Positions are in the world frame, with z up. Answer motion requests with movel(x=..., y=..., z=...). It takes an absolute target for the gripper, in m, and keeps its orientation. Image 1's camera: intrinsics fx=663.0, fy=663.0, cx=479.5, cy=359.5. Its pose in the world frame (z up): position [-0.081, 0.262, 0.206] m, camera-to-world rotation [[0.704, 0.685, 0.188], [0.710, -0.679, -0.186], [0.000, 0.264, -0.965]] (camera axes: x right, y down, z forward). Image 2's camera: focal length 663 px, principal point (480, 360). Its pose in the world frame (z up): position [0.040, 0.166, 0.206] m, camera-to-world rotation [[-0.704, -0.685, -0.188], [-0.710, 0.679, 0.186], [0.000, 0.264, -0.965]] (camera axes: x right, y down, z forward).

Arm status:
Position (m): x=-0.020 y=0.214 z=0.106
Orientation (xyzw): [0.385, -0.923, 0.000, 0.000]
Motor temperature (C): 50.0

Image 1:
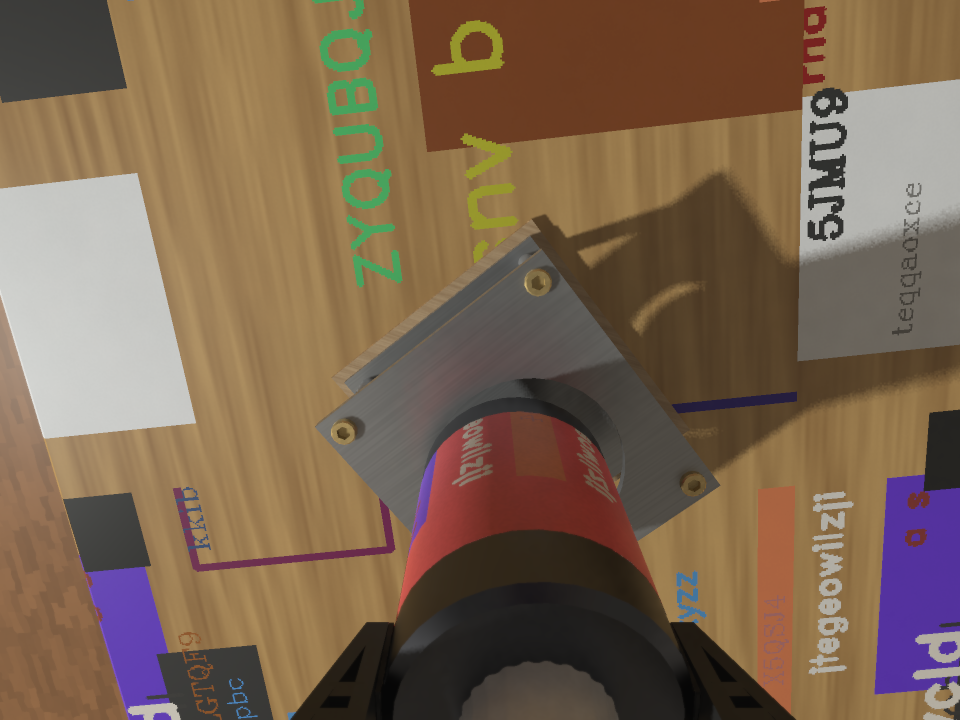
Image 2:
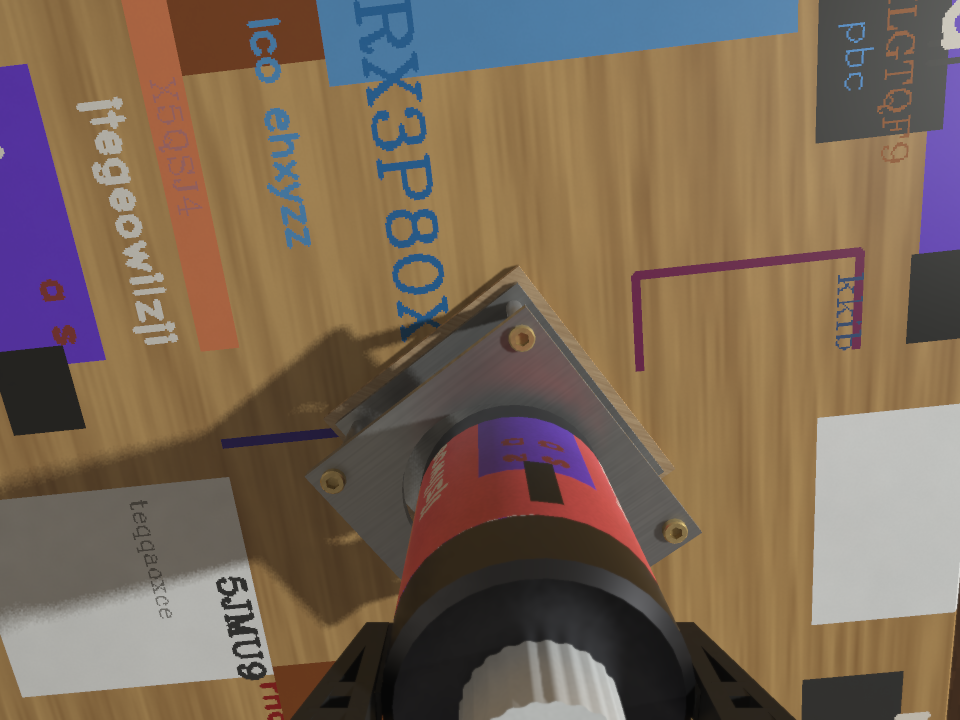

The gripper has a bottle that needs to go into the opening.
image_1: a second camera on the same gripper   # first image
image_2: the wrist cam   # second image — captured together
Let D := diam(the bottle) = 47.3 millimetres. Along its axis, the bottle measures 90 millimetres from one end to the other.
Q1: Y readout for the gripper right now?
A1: 0.214
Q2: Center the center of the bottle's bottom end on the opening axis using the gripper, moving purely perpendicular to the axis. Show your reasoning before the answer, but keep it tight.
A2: Now at x=-0.020 y=0.214 z=0.106
Move by x=0.001 y=0.004 z=0.000
x: -0.020 + 0.001 = -0.019
y: 0.214 + 0.004 = 0.218
z: 0.106 + 0.000 = 0.106
Answer: movel(x=-0.019, y=0.218, z=0.106)
